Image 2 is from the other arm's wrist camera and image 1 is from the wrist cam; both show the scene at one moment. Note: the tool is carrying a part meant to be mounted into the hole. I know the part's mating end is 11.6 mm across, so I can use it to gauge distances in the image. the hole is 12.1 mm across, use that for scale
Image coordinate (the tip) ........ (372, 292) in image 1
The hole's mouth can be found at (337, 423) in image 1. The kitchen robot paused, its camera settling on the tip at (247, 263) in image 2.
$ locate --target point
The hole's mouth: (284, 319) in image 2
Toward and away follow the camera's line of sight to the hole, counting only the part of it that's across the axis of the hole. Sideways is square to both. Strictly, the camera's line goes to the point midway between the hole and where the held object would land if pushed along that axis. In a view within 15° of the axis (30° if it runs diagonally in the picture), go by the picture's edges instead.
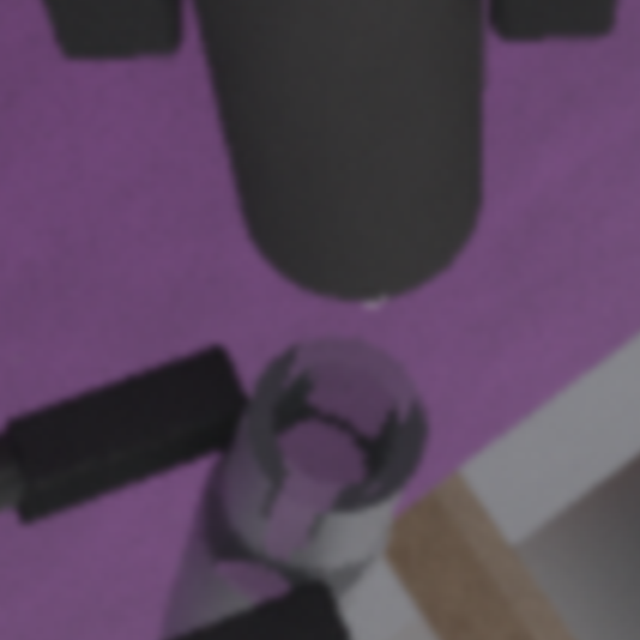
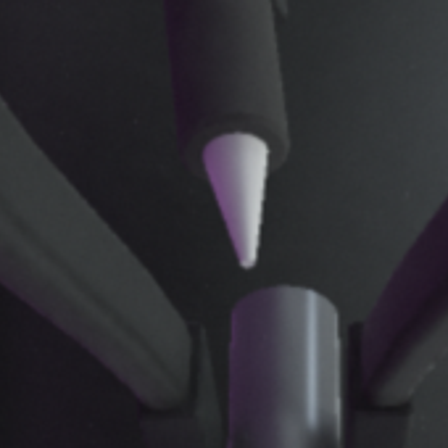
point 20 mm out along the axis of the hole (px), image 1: (368, 358)
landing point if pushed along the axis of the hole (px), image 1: (349, 345)
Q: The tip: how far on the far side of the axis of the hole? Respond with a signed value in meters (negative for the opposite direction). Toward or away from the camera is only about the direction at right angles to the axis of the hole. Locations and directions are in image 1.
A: 0.008
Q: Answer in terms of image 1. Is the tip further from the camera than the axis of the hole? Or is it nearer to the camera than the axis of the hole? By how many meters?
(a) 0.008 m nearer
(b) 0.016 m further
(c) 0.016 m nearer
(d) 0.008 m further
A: d
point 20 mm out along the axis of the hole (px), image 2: (285, 223)
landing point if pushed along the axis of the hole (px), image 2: (246, 335)
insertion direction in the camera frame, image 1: [-0.15, 0.42, 0.90]
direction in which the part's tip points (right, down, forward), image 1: [0.04, 0.45, 0.89]
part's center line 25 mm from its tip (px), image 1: (360, 177)
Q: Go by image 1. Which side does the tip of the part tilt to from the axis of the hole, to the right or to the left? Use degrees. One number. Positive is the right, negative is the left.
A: 11
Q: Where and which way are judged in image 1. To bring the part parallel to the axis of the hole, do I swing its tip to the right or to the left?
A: left
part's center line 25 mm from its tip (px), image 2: (233, 139)
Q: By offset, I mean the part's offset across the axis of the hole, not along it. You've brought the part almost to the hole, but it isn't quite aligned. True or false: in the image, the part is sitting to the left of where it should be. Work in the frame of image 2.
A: True
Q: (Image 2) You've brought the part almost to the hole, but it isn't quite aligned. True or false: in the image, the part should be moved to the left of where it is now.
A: False
